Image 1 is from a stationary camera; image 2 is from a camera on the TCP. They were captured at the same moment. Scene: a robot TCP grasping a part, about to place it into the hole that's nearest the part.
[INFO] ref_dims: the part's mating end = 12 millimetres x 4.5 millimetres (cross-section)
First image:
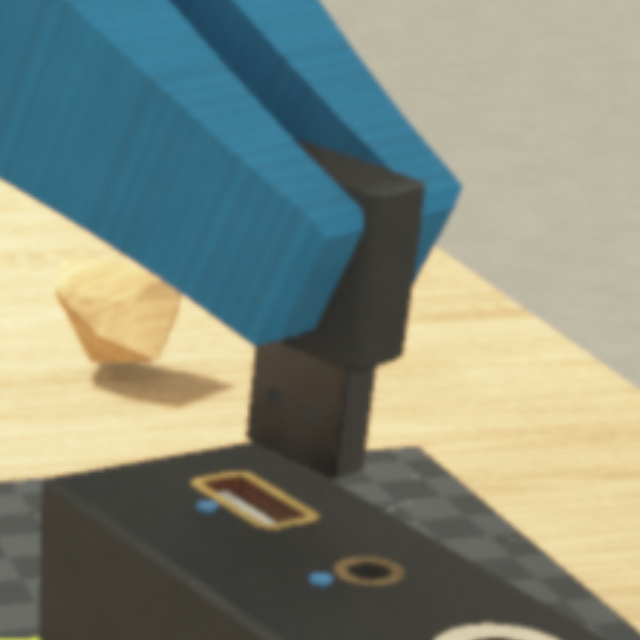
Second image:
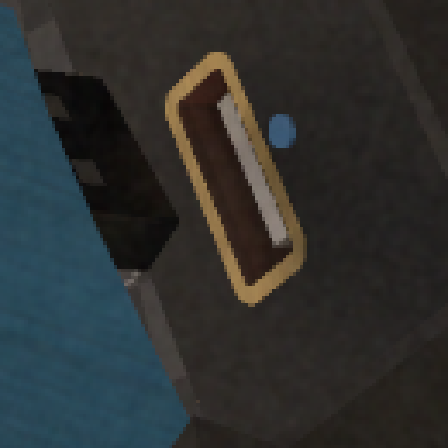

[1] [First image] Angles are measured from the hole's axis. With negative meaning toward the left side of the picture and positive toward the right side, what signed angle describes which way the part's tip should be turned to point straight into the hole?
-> +2.7°
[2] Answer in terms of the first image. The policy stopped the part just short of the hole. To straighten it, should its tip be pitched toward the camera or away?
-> Its tip should be pitched toward the camera.
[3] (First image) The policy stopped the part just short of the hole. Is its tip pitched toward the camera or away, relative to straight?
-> Its tip is pitched away from the camera.
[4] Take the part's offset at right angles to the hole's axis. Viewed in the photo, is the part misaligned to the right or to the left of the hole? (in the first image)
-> Right
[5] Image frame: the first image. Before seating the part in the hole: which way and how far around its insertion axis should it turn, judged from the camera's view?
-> clockwise 13.9°
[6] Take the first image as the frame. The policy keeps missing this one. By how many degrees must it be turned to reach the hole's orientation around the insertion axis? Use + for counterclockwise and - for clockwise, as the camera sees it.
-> -13.9°
